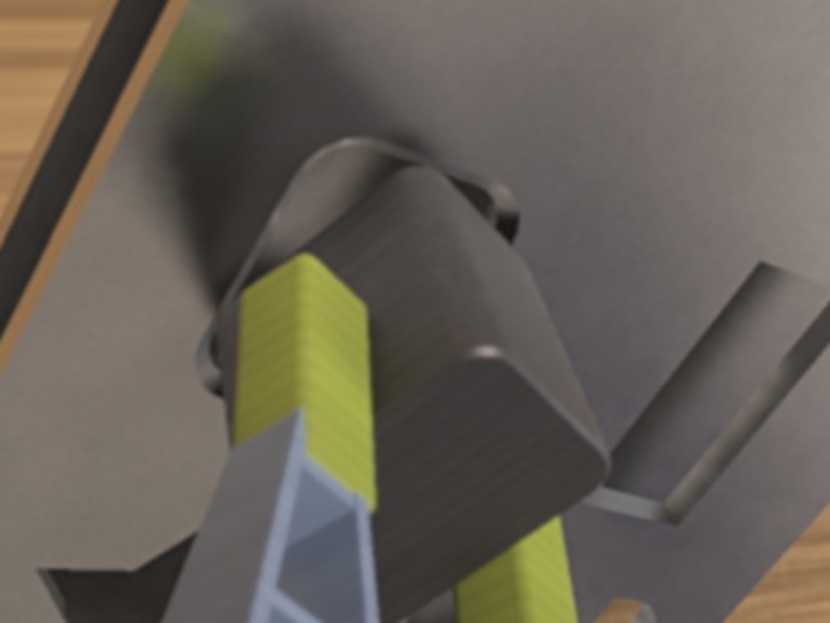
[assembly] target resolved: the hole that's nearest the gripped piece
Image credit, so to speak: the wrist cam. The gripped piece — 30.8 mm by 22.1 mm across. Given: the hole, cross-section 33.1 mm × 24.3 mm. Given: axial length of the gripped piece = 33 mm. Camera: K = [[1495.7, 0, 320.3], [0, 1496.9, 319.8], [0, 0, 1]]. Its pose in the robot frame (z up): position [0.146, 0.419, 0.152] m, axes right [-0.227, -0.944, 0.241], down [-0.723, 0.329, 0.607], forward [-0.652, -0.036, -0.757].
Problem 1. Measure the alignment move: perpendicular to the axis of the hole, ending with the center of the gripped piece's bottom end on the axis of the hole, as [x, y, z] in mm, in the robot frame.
[-1.6, 1.1, 0.0]
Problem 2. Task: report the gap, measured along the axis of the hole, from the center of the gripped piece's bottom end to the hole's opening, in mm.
3.7 mm
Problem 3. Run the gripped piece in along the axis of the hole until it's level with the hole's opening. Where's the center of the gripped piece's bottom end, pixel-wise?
(362, 280)
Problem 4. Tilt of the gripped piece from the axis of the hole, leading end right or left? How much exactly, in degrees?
right, 5°
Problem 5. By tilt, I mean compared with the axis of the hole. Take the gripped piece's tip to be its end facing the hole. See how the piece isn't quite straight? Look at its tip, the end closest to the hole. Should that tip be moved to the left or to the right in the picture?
Left
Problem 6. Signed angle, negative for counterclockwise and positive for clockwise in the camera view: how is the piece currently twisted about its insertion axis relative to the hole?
22°
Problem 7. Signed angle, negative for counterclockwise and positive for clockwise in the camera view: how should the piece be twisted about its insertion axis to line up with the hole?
-22°
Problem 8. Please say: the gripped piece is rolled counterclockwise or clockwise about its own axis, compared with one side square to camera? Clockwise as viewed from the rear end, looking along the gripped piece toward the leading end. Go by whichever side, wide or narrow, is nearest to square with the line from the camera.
counterclockwise
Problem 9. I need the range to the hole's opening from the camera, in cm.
16.8 cm
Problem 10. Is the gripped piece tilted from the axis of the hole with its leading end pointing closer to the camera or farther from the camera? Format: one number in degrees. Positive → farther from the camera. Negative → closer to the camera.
6
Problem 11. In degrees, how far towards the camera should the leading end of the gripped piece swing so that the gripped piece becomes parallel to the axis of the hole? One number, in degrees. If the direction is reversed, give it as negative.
6
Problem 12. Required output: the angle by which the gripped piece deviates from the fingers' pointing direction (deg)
9°
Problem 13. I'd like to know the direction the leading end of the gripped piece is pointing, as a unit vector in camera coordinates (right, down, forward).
[-0.12, -0.57, 0.82]
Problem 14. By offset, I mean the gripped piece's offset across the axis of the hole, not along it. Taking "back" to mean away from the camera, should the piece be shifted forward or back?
back
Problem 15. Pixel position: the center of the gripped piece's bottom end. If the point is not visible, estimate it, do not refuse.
(371, 300)
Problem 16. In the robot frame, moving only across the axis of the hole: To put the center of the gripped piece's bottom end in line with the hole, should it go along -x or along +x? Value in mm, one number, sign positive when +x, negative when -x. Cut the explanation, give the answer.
-1.6
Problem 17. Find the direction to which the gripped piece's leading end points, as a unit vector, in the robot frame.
[-0.09, -0.10, -0.99]
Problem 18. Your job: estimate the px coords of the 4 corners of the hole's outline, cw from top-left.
(334, 142), (519, 208), (375, 424), (196, 378)
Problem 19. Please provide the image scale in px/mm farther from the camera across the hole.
6.8
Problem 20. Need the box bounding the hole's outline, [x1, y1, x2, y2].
[196, 142, 519, 424]
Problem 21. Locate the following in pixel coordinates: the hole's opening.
(356, 294)
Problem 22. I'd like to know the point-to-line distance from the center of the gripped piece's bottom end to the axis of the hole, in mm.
1.9 mm
